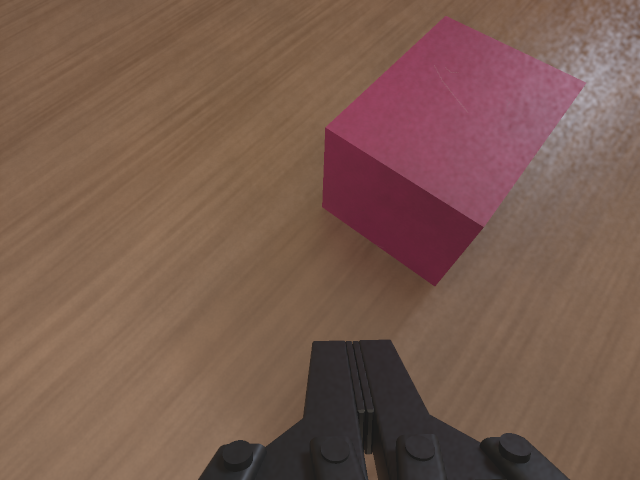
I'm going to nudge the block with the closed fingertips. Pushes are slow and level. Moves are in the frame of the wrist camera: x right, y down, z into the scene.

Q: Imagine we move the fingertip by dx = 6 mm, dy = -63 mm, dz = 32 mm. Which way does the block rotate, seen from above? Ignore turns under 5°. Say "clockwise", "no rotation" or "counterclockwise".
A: clockwise
